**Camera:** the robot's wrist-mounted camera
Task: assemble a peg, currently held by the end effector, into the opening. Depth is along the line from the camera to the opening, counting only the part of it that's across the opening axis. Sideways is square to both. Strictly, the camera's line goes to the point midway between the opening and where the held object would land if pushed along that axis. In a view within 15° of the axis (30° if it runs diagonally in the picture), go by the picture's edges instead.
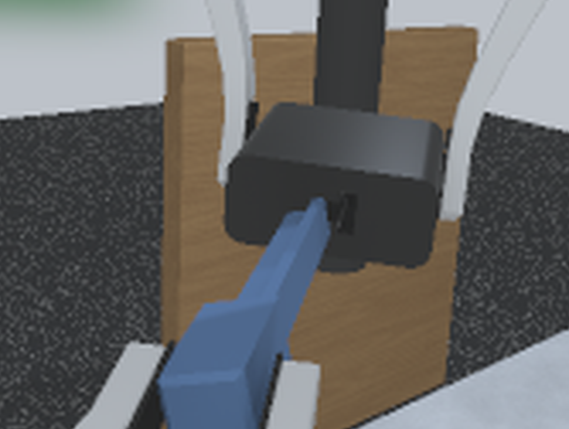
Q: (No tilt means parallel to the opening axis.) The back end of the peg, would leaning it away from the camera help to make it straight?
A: Yes
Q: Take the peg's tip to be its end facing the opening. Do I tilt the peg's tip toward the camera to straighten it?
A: Yes.
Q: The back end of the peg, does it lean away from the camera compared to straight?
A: No
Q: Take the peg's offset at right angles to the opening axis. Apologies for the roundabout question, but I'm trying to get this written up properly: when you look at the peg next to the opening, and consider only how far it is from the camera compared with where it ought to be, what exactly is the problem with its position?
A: It's too far from the camera
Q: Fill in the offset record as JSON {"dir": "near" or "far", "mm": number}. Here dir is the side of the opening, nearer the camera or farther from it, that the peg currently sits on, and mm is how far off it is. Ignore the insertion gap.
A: {"dir": "far", "mm": 2}
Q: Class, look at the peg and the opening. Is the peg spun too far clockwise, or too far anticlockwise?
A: anticlockwise
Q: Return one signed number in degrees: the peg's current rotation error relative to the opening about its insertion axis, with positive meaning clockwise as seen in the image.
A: -16
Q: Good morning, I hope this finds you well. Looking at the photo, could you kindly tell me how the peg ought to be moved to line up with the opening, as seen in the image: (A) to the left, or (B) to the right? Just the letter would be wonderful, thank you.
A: B
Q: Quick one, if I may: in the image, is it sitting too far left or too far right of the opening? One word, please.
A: left
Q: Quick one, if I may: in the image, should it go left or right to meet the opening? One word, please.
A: right
